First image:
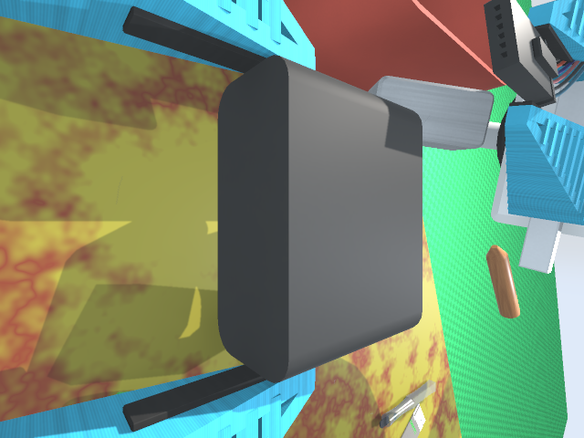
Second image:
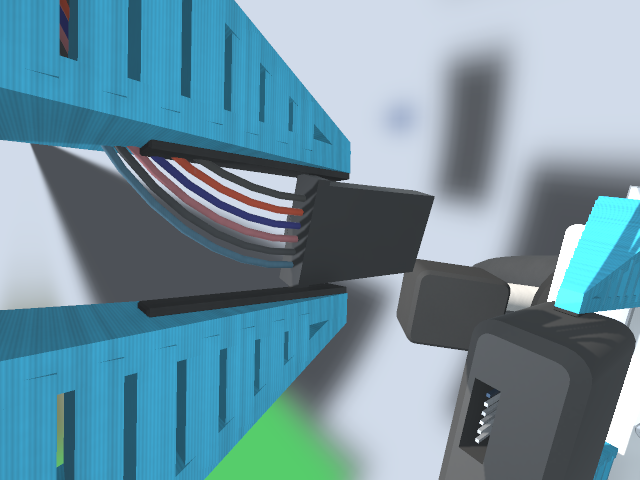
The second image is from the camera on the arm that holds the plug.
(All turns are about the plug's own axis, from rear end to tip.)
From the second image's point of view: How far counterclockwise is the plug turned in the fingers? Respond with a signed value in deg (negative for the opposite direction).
-18
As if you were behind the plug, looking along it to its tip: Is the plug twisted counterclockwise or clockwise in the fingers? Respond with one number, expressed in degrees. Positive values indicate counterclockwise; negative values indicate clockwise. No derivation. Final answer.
-18
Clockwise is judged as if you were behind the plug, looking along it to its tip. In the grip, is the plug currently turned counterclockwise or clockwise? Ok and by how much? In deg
18° clockwise
